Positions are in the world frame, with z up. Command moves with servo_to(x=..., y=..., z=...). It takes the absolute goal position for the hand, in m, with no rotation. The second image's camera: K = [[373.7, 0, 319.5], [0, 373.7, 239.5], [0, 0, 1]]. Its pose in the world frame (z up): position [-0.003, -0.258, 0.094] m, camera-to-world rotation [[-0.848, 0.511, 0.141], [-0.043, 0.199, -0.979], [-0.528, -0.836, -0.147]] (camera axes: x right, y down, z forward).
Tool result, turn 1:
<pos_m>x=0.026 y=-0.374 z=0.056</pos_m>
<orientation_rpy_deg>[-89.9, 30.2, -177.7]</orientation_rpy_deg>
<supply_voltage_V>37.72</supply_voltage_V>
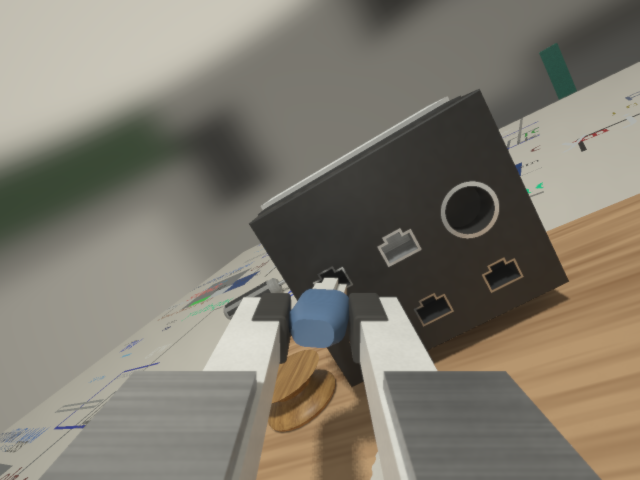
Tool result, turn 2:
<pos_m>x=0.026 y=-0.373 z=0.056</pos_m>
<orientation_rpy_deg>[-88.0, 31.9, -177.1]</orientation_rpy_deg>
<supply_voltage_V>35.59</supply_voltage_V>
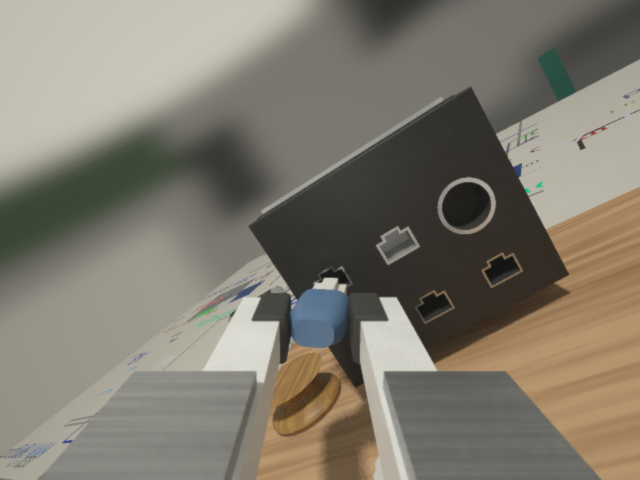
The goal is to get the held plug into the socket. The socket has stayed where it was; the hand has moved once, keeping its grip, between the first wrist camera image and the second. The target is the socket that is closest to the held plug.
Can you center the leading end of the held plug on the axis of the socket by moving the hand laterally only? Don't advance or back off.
servo_to(x=0.025, y=-0.373, z=0.056)
